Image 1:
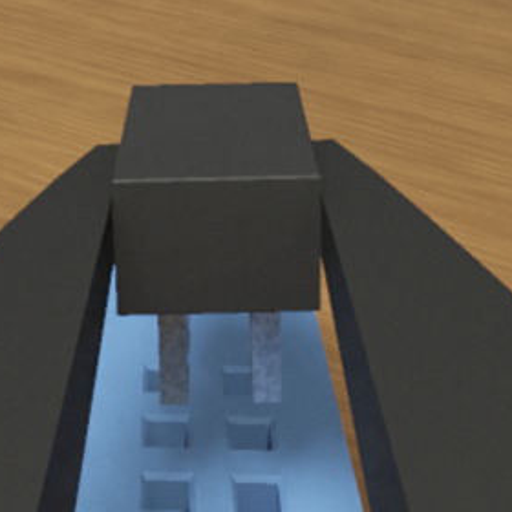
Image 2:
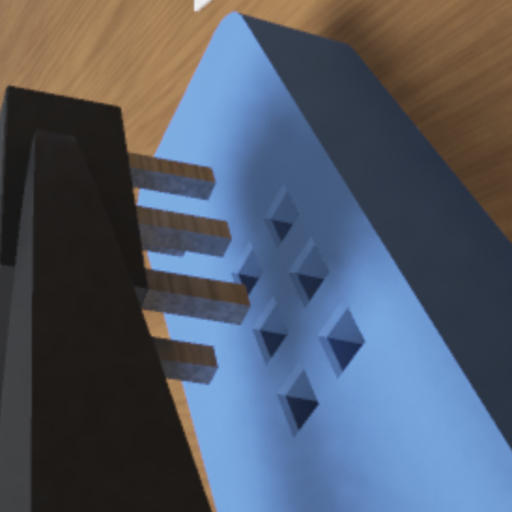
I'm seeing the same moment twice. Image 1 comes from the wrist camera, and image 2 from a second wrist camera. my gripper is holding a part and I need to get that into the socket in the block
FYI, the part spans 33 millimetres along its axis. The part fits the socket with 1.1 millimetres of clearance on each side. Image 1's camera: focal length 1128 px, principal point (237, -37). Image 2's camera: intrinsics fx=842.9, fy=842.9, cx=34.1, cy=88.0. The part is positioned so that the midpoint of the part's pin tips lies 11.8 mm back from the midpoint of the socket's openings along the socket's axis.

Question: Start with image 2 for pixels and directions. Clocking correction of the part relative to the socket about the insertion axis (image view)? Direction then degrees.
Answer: CCW 3 deg

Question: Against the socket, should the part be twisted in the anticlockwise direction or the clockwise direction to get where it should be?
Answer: anticlockwise

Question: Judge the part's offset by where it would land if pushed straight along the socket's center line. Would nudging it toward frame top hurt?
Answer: Yes

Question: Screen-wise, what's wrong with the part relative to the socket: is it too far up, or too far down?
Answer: It's too far up on the screen.

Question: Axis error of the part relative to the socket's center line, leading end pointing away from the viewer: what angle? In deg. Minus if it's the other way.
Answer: -6

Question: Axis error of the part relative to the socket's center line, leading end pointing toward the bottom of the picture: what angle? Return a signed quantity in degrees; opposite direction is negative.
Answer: -2

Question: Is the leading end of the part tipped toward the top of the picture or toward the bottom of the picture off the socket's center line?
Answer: Up

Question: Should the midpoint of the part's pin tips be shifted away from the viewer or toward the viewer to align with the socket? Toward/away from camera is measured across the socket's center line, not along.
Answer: Toward

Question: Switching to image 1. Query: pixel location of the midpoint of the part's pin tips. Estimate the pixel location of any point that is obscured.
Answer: (219, 346)

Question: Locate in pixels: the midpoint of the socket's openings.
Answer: (209, 431)

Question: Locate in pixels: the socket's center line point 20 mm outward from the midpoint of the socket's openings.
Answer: (221, 306)

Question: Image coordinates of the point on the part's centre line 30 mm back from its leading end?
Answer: (215, 145)

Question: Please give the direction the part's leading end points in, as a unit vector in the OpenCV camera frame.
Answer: [0.01, 0.98, 0.20]

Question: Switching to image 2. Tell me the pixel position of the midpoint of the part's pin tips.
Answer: (210, 269)

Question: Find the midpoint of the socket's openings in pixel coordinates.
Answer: (288, 301)

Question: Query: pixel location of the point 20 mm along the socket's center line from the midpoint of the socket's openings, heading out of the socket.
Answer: (161, 276)

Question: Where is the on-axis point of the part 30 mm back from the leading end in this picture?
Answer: (5, 235)

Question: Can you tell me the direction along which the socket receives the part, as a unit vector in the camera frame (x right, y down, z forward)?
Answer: [0.95, 0.23, 0.22]

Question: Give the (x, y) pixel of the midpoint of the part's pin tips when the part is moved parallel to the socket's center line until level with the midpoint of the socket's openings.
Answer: (283, 284)

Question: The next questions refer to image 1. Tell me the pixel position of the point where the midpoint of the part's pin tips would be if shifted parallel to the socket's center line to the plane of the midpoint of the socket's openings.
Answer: (212, 418)

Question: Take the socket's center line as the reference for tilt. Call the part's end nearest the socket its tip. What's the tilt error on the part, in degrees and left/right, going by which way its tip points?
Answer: 6° right

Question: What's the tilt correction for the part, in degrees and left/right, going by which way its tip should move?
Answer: 6° left
